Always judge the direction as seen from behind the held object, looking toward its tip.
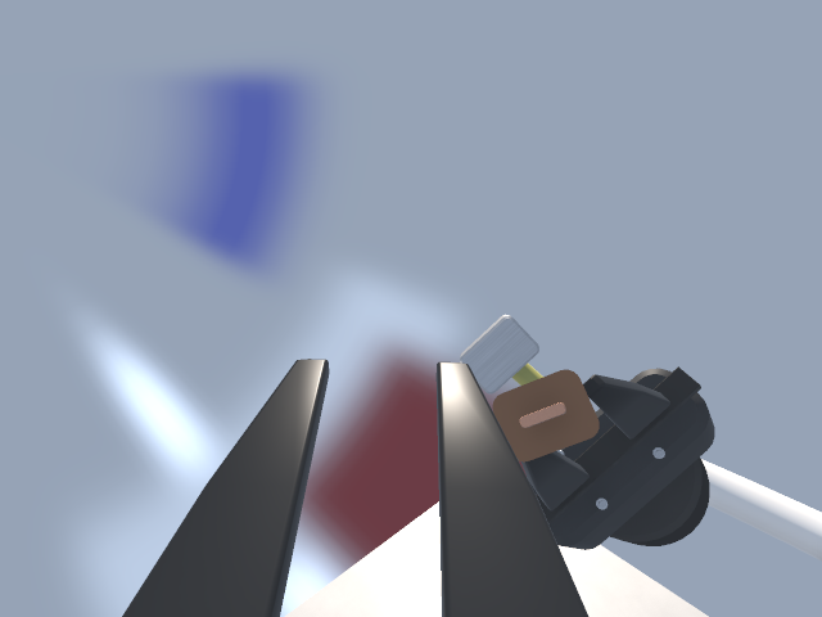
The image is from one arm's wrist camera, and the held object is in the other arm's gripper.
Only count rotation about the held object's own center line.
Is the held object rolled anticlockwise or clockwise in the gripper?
anticlockwise
